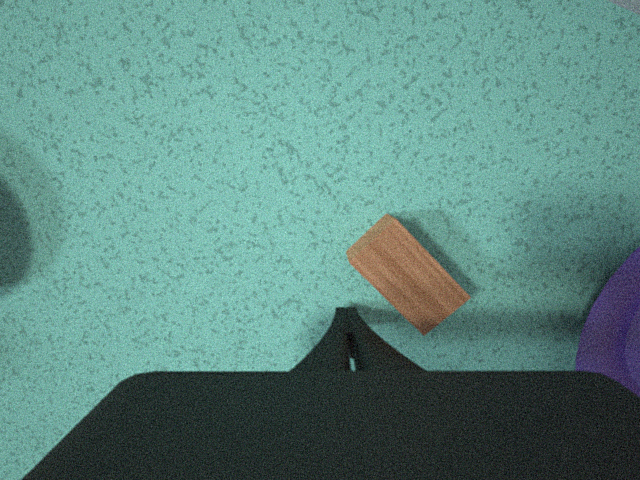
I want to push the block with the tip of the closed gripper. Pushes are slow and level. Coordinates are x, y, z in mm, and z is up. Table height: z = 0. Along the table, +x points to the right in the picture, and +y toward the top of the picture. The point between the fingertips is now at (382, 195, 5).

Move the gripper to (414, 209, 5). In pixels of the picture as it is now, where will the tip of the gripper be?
(408, 294)

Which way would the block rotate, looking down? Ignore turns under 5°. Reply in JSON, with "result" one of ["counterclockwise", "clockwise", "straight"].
{"result": "counterclockwise"}
